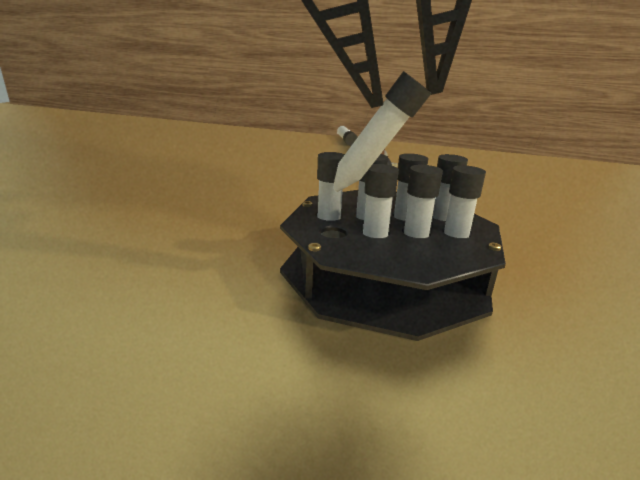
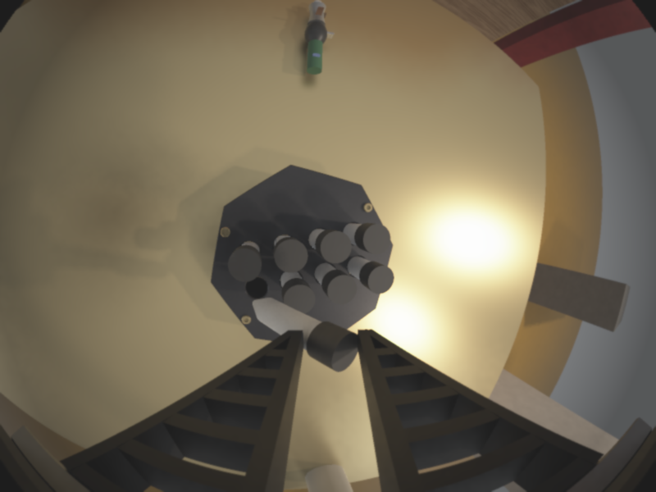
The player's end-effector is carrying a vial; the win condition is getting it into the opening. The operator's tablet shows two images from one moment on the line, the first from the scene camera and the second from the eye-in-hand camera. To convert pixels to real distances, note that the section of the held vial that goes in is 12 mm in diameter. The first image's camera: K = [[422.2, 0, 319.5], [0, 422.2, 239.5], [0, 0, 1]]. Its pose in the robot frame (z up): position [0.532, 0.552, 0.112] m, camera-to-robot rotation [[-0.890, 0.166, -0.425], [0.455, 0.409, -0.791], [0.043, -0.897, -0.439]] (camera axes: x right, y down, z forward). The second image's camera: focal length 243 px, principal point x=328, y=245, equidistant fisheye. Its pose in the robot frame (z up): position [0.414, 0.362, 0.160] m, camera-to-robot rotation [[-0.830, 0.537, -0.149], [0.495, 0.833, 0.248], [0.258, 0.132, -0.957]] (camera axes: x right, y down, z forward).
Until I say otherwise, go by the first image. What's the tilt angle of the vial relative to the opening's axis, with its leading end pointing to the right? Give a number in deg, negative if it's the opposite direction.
-32

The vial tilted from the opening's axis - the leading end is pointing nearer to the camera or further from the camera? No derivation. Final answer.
further

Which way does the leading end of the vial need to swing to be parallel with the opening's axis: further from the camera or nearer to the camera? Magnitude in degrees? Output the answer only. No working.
3° nearer
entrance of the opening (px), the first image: x=333, y=231
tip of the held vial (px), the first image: x=335, y=189
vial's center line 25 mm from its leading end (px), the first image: x=369, y=145
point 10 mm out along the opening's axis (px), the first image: x=335, y=212
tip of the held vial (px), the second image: x=255, y=302
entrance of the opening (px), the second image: x=256, y=288
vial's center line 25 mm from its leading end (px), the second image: x=286, y=321
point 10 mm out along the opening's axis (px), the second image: x=256, y=293
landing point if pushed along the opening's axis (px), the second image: x=256, y=289
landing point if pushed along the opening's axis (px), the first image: x=332, y=232
